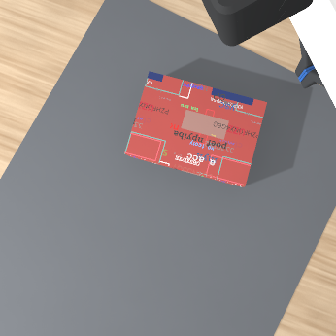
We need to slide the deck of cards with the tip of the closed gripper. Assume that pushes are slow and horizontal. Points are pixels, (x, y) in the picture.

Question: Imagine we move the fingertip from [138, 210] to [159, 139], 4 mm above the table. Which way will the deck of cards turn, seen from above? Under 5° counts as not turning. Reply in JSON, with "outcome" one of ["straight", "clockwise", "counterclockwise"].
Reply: {"outcome": "clockwise"}
